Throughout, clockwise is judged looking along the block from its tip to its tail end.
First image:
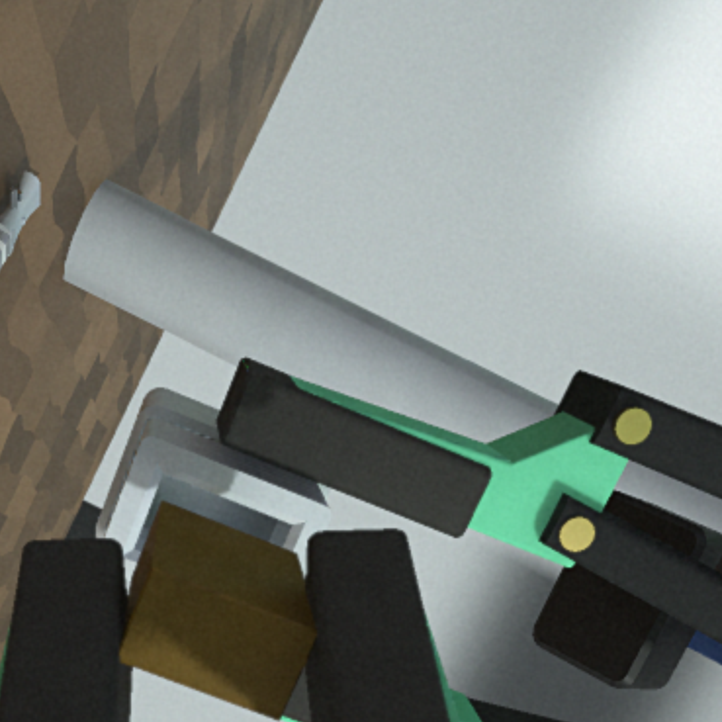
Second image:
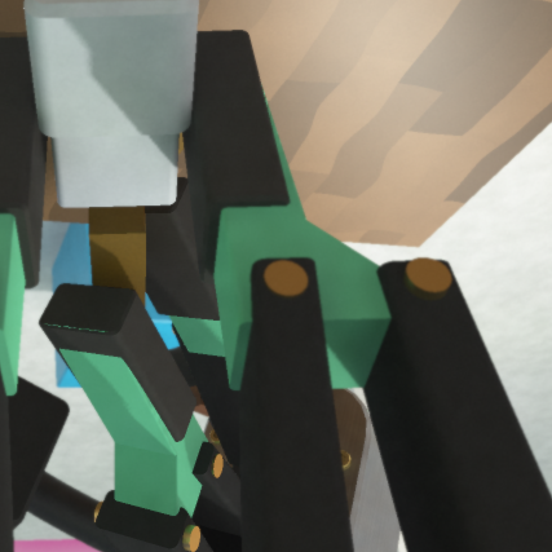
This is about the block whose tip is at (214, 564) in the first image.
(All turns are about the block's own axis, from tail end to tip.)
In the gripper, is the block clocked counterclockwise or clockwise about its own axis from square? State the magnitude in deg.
Counterclockwise, 24 deg
